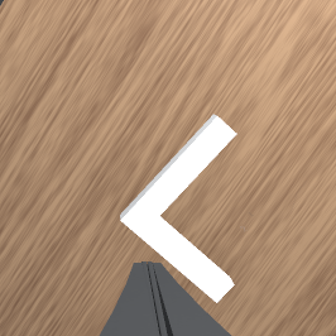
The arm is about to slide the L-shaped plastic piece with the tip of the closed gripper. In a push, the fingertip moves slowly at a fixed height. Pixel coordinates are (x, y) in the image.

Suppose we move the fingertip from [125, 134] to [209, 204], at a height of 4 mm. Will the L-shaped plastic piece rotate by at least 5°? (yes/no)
yes
